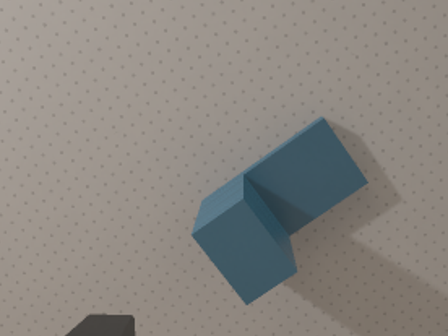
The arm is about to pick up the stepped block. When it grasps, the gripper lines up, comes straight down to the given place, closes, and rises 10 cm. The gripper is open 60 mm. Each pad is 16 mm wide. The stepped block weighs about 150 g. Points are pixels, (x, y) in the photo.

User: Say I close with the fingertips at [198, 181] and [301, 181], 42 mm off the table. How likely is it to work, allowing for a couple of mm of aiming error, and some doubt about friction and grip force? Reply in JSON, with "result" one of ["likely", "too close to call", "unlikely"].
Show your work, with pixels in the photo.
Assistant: Way in: clear.
The fingers overlap it by 29 mm from their tips.
They meet a corner or a slope.
That's too steep for friction to hold.
Answer: {"result": "unlikely"}
